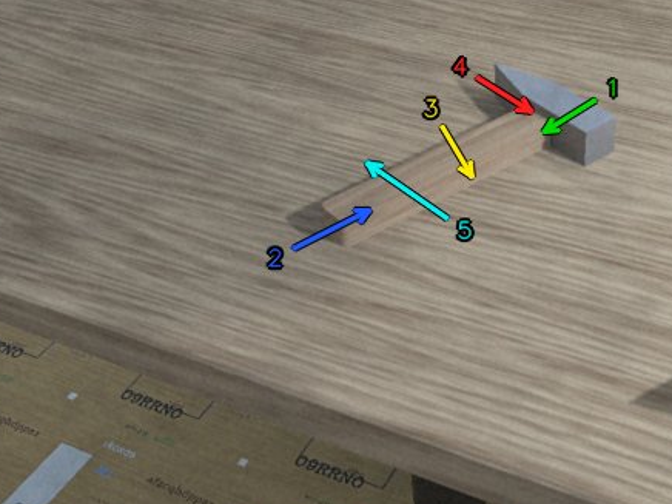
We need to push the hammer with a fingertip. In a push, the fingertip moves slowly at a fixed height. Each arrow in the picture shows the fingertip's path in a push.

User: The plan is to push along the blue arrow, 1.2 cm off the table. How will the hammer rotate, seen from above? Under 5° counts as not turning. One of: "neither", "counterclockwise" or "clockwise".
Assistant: neither
